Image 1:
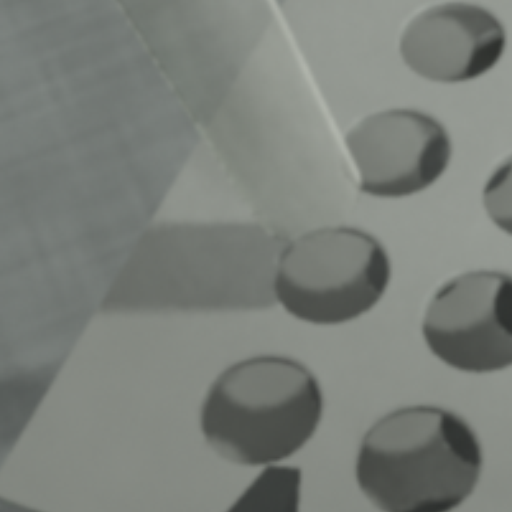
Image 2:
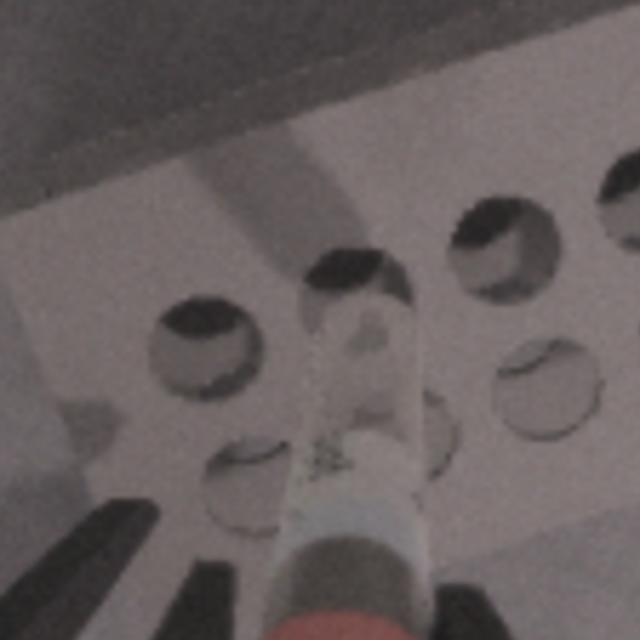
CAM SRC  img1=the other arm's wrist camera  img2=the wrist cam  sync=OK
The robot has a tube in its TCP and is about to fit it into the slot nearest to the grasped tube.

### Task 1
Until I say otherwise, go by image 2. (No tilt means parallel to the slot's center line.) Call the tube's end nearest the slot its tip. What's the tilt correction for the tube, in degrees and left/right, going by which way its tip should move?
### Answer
6° left

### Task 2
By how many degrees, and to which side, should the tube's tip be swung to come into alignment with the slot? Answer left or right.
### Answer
6 degrees, left

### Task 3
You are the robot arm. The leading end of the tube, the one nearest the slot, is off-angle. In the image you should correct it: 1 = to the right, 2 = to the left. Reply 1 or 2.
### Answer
2

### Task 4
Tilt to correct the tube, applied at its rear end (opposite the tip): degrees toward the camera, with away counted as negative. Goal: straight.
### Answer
-5°

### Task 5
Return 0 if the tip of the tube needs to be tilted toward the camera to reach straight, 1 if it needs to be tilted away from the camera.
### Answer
0
